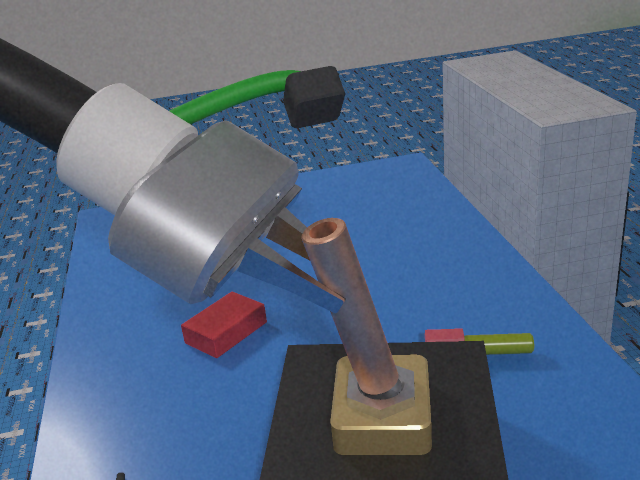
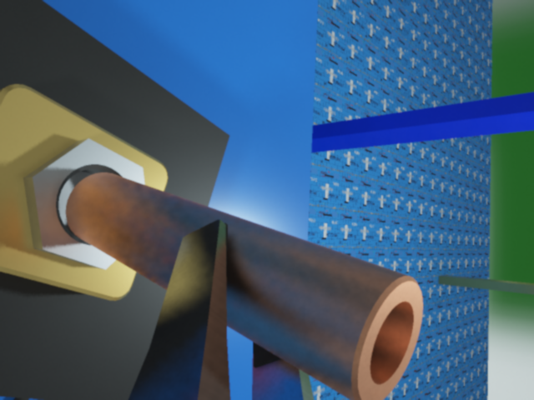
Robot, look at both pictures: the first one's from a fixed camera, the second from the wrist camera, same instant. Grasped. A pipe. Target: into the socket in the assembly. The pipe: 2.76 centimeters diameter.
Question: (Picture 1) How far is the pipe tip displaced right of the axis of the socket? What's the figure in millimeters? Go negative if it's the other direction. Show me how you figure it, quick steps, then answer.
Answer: Tip at (378, 379), socket at (380, 384)
Gap along the axis ≈ 4.1 mm
Pushed straight in, it lands at (379, 384)
Its miss has a component of 1.8 px left
Scale that way ≈ 1.48 px/mm
Offset = 1.8 / 1.48 = 1.2 mm
Answer: -1.2
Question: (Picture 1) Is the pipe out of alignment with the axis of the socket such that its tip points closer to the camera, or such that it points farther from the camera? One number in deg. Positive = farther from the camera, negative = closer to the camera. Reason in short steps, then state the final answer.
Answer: Tip at (378, 379)
50 mm back along its center line: (357, 323)
If it were straight, that would be at (374, 318)
The difference has a component of 2.5 px closer to the camera
At about 0.89 px/mm, that's 2.5 / 0.89 = 2.8 mm
Its rear end leans asin(2.8 / 50) = 3° that way, so its tip points farther from the camera
Answer: 3
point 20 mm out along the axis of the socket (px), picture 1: (379, 360)
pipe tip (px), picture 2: (101, 207)
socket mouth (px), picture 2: (97, 204)
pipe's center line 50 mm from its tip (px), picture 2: (179, 243)
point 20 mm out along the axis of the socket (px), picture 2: (124, 204)
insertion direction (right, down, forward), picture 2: [-0.75, 0.01, 0.66]
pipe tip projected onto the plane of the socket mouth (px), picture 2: (96, 207)
